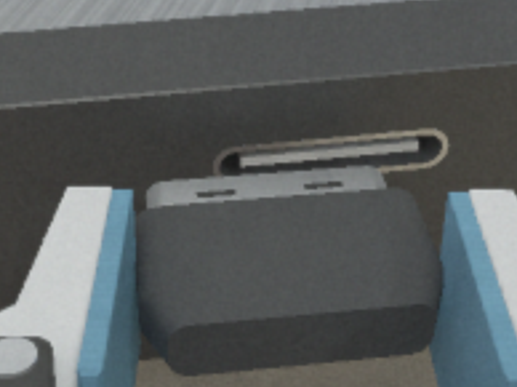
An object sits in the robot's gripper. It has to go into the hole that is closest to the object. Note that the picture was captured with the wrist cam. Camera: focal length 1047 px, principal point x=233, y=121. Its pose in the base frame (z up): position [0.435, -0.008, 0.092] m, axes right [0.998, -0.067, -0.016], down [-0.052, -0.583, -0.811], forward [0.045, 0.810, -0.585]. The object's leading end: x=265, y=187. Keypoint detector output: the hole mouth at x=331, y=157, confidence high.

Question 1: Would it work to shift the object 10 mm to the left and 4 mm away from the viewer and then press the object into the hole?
Not yet. That move goes the wrong way. Move the object 10 mm to the right and 4 mm away from the viewer. Then slide it straight in.
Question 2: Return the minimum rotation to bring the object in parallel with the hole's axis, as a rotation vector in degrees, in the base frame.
[0, 0, 0]
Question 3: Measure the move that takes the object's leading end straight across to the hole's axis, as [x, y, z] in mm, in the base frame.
[10.3, 0.6, -1.9]
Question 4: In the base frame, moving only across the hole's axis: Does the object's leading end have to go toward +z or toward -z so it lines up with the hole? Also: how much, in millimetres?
-z, 2 mm
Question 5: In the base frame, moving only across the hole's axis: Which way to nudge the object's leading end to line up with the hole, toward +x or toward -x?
+x
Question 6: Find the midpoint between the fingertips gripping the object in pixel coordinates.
x=287, y=269
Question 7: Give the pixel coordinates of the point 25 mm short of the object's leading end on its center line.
x=301, y=331
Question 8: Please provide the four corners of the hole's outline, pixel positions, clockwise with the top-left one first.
x=221, y=153, x=441, y=132, x=438, y=161, x=221, y=182
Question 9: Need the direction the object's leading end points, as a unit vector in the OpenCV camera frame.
[-0.13, -0.58, 0.80]
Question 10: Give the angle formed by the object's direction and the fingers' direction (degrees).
10 degrees
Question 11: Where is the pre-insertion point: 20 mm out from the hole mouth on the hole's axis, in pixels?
x=365, y=257
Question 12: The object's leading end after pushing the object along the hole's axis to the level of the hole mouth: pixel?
x=256, y=153
